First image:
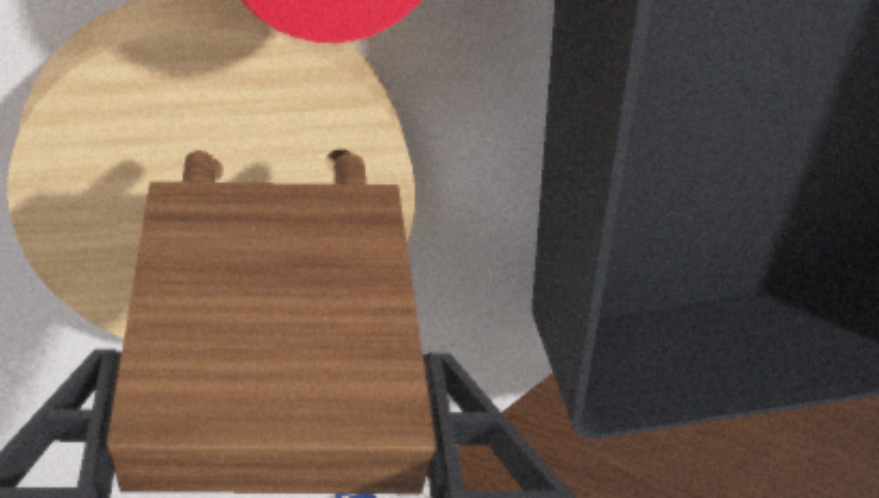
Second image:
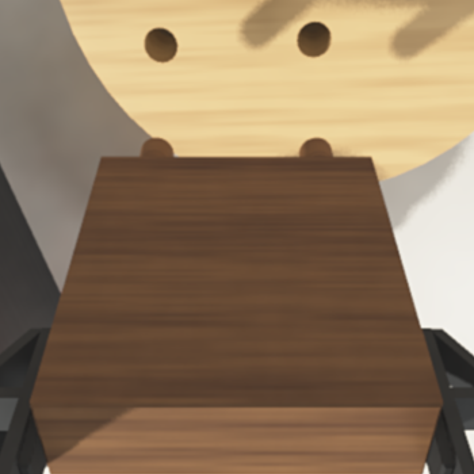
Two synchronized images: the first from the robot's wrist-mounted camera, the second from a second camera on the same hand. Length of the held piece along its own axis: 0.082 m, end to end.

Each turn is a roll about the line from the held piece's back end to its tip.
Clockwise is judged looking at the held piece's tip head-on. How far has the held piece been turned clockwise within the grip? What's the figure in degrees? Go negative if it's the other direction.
0
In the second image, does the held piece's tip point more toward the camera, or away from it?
away
